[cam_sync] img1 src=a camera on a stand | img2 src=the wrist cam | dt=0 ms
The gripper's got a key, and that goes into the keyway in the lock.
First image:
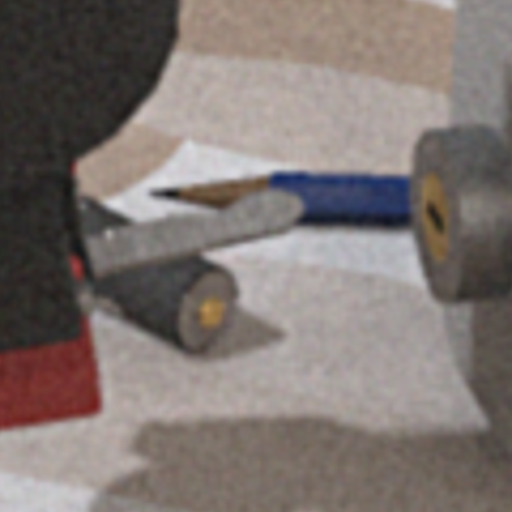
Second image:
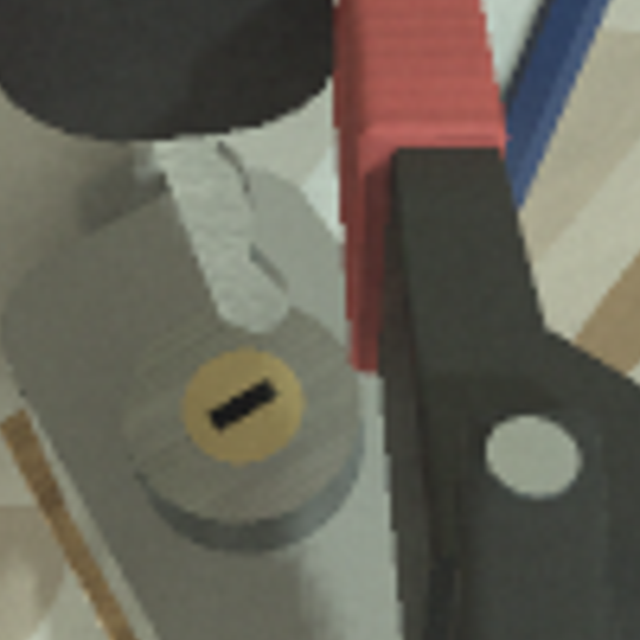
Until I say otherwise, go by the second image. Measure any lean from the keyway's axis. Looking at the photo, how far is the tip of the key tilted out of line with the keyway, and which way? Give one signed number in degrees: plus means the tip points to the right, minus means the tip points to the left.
6°

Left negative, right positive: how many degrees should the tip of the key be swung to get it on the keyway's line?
-6°

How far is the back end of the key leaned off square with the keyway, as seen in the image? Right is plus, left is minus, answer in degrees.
-6°

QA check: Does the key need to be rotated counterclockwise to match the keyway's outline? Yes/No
Yes

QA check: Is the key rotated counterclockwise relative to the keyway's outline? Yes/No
No

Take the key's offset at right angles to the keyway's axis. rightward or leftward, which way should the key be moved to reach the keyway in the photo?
leftward

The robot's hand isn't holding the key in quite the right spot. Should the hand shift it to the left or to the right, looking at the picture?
It should shift it to the left.

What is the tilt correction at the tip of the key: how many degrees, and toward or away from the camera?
3° away from the camera

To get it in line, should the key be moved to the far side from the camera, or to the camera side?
To the far side from the camera, 1.5 mm.

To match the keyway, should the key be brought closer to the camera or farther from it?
Farther

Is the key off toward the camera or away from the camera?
toward the camera
